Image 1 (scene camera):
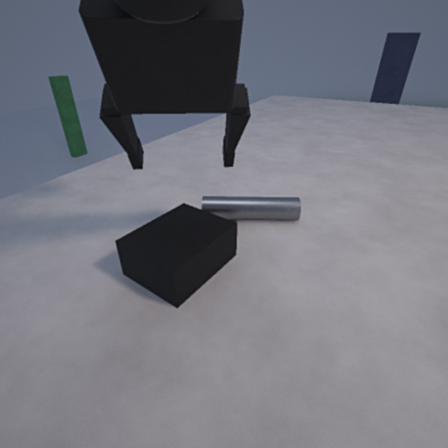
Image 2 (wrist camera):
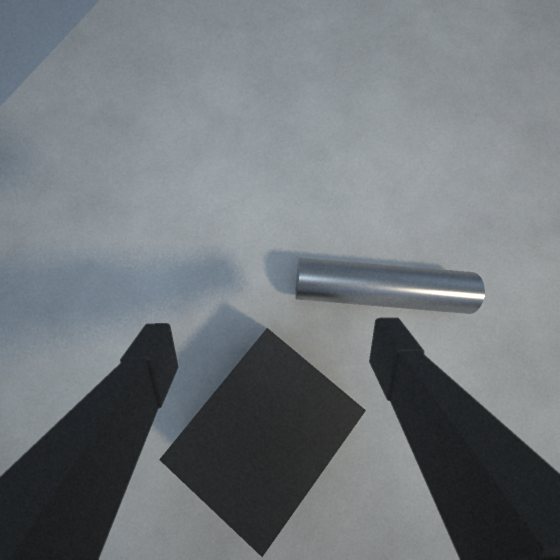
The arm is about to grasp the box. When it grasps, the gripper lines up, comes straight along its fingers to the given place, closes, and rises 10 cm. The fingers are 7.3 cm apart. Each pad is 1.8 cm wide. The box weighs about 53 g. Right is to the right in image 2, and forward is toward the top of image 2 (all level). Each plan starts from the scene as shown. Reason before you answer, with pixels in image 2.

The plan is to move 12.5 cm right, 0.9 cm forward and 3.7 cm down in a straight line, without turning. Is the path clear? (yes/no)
Path of the gripper's tip: (274, 343) to (516, 322)
Height above the table: 8.6 cm to 4.9 cm
Nothing is in the way.
Answer: yes

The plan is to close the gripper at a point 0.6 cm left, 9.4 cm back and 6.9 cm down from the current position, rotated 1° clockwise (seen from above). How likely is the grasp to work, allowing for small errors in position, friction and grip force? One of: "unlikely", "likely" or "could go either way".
Open fingertips: (194, 518) and (328, 514)
Their height above the table: 1.8 cm
Way in: clear.
The fingers overlap it by 1.9 cm from their tips.
They meet a corner or a slope.
That's too steep for friction to hold.
Answer: unlikely
